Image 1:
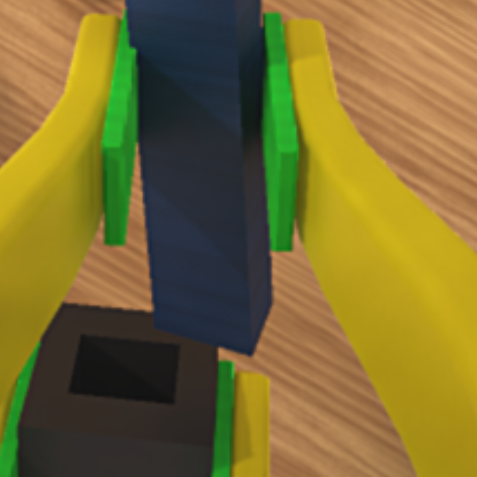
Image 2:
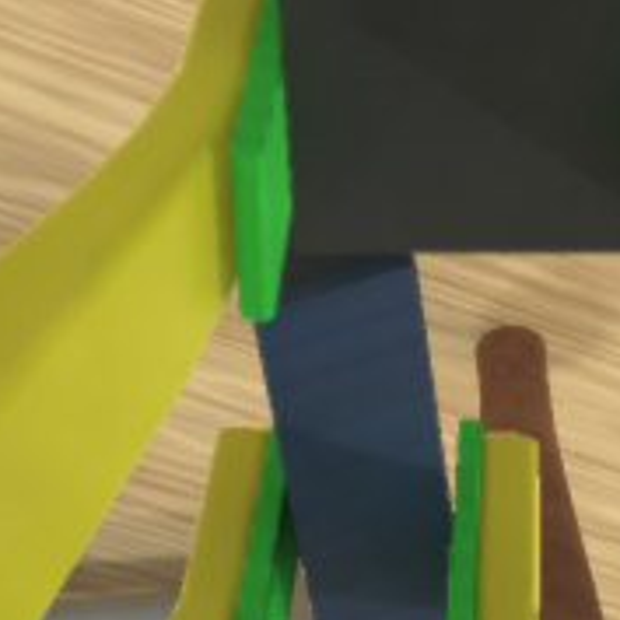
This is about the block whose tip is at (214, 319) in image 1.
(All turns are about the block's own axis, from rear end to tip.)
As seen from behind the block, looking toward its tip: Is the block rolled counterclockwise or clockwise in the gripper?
clockwise

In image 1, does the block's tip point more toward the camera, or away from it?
away
